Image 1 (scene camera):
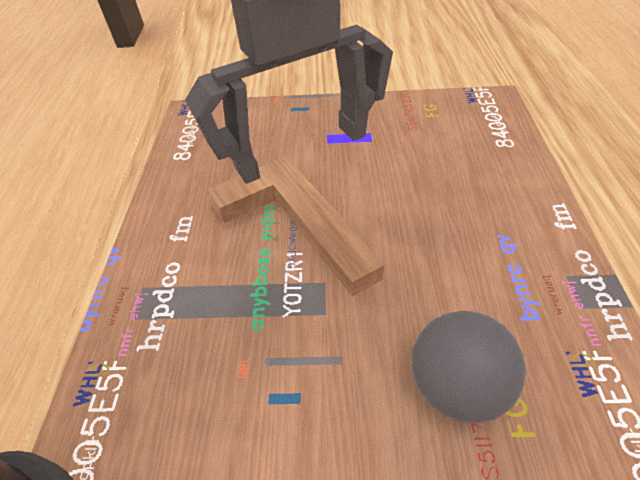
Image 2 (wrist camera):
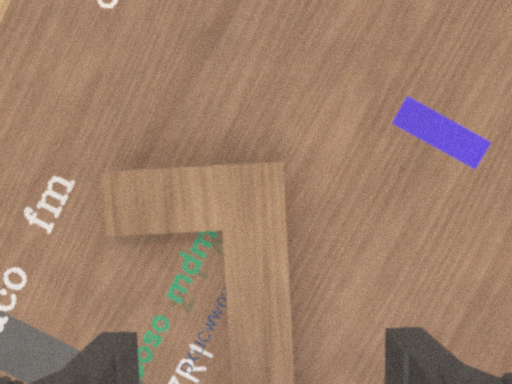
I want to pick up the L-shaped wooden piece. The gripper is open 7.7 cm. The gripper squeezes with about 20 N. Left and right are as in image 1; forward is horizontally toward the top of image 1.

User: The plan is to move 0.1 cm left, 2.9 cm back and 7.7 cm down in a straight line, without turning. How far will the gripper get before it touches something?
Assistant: About 7.5 cm
